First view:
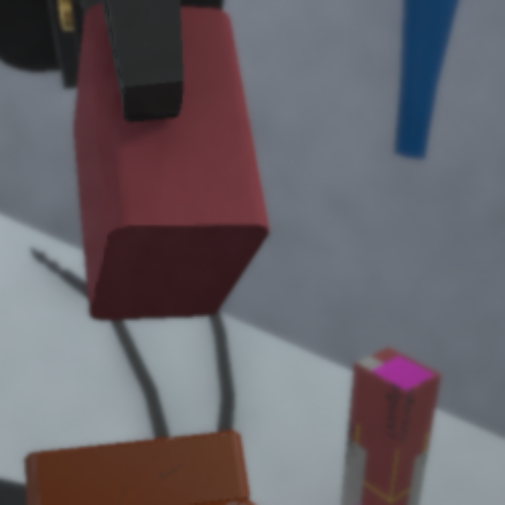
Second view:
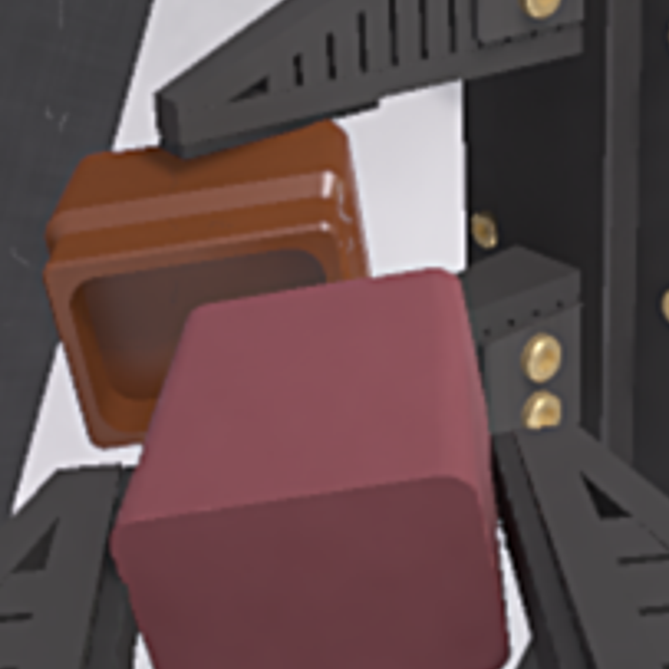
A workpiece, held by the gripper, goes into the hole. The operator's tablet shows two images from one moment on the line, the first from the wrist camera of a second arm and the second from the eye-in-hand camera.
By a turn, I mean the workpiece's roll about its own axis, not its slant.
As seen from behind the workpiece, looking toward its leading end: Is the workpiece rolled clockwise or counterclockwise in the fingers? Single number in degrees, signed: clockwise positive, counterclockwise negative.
-9
